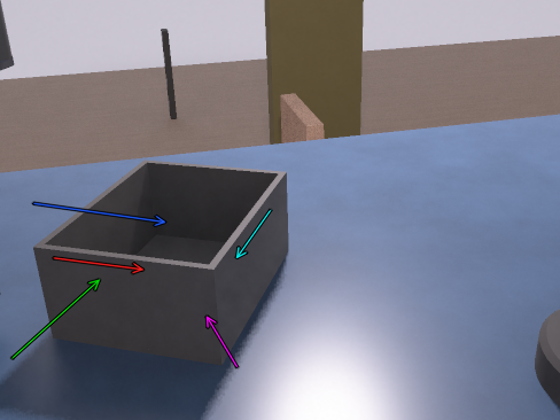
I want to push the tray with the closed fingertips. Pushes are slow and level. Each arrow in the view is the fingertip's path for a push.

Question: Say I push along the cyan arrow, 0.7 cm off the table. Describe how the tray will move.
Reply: It slides, and turns clockwise by about 10° (seen from above).
